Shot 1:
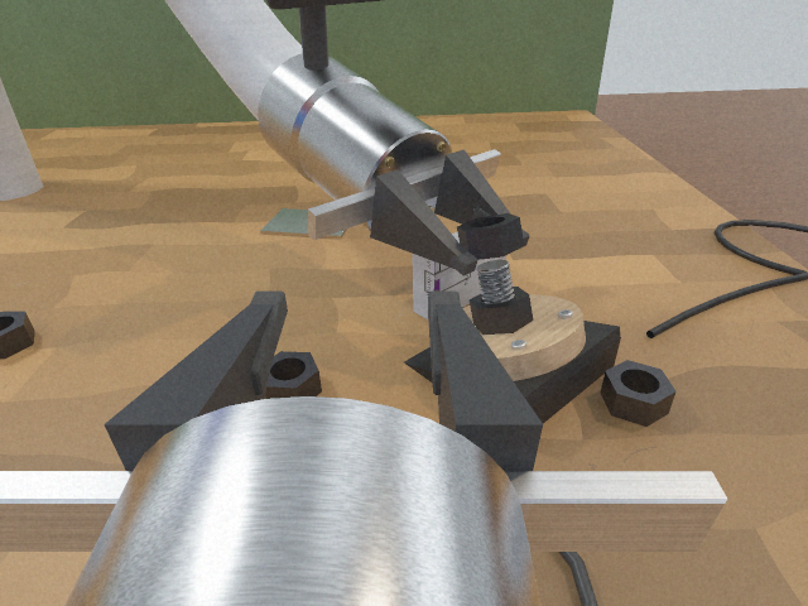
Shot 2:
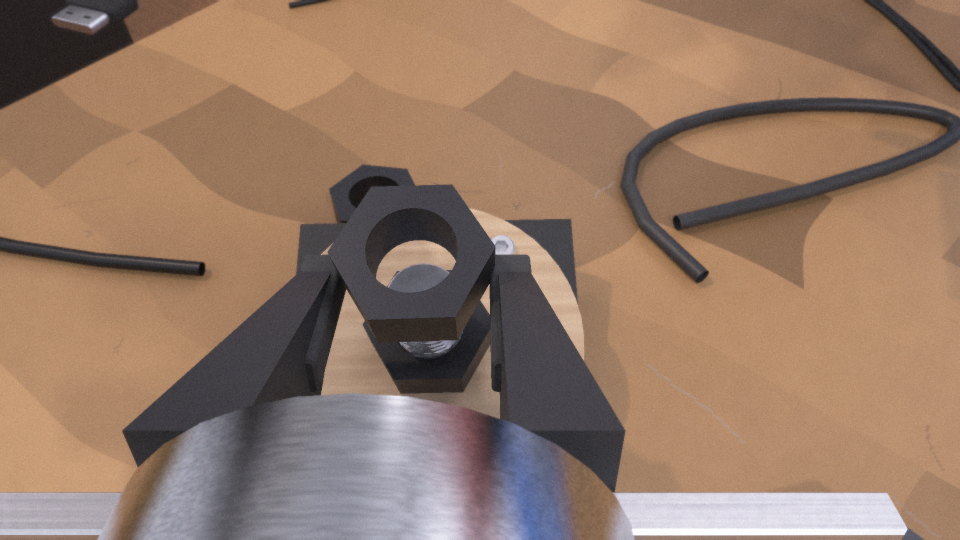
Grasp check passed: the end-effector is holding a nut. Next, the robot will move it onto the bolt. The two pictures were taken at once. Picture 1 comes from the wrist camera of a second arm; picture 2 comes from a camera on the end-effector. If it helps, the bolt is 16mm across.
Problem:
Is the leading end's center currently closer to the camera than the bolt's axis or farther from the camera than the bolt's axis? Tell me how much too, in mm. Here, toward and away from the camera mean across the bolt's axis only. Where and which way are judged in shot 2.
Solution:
1 mm farther
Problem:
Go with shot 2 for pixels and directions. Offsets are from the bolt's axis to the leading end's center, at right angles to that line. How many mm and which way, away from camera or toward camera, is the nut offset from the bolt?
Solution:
1 mm away from the camera.
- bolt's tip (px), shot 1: (492, 264)
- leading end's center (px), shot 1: (492, 250)
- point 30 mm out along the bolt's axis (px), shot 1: (481, 202)
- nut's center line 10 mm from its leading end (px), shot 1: (488, 229)
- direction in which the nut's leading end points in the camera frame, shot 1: [0.23, 0.92, 0.32]
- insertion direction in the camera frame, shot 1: [0.23, 0.92, 0.32]
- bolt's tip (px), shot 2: (422, 297)
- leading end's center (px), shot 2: (417, 278)
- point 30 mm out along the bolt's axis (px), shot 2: (408, 232)
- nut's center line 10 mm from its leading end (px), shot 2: (413, 257)
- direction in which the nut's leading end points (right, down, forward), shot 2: [0.00, 0.39, 0.92]
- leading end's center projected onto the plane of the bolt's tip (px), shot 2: (420, 291)
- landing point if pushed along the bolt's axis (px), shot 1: (495, 264)
